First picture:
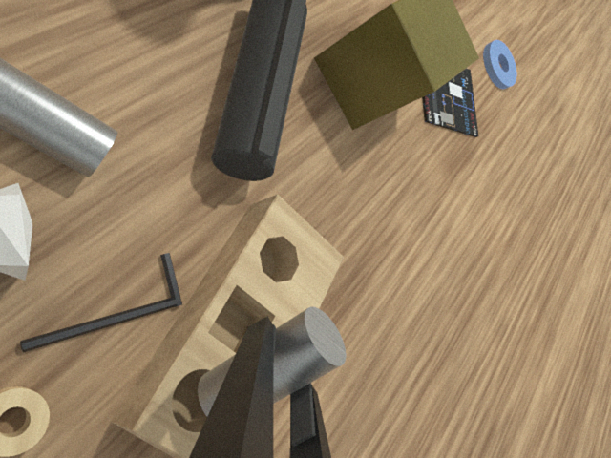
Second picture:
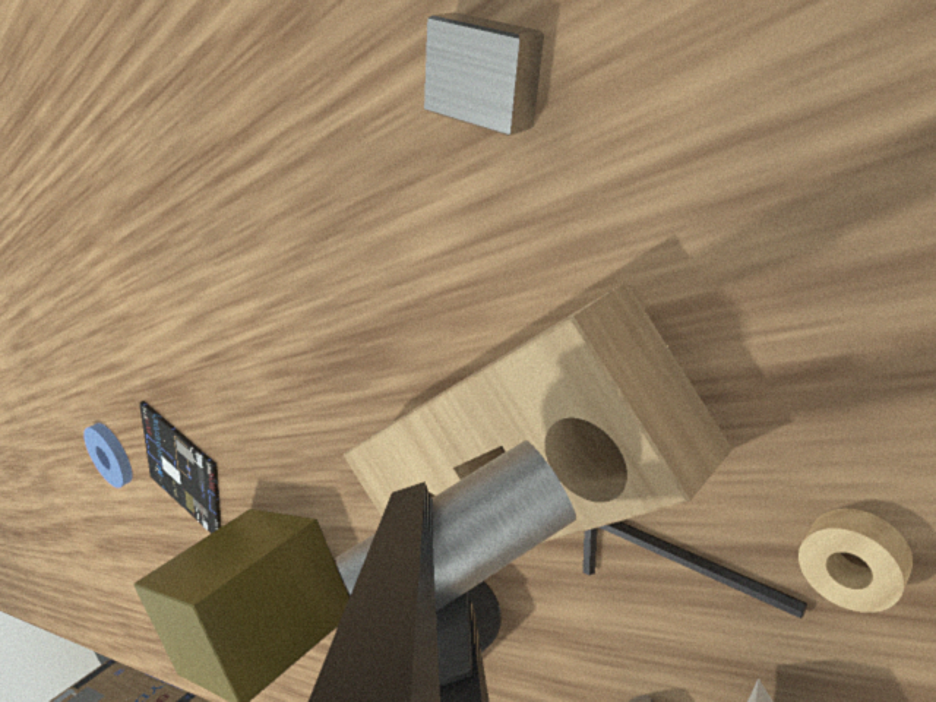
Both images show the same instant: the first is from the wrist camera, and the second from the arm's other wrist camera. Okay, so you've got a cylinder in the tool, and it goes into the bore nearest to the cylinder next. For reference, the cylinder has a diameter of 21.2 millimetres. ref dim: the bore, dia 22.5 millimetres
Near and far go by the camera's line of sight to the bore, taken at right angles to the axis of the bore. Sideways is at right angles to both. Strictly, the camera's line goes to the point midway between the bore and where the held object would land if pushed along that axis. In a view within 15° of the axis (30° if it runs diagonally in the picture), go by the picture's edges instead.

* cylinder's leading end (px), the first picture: (220, 399)
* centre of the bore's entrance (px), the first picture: (200, 400)
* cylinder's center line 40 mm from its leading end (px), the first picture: (304, 348)
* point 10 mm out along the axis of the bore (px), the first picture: (212, 402)
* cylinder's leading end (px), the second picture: (549, 480)
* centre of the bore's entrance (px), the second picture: (584, 460)
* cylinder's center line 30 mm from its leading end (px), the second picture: (436, 551)
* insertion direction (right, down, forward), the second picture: [0.63, -0.39, 0.68]
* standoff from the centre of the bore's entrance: 11 mm
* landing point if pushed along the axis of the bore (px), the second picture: (574, 457)
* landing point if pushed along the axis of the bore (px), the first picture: (206, 396)
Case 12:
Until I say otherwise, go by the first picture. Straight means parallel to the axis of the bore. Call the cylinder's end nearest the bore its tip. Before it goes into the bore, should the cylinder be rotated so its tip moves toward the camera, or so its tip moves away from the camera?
It should be rotated so its tip moves away from the camera.
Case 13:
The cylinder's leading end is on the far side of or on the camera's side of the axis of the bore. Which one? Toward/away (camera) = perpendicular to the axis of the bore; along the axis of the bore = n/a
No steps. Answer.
far side
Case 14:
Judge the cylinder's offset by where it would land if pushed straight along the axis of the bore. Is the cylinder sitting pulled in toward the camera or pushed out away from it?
Pushed out away from the camera, 2 mm.
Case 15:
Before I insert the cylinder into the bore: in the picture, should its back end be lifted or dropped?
Dropped
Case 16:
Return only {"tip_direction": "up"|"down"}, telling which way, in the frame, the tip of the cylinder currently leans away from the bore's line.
{"tip_direction": "down"}
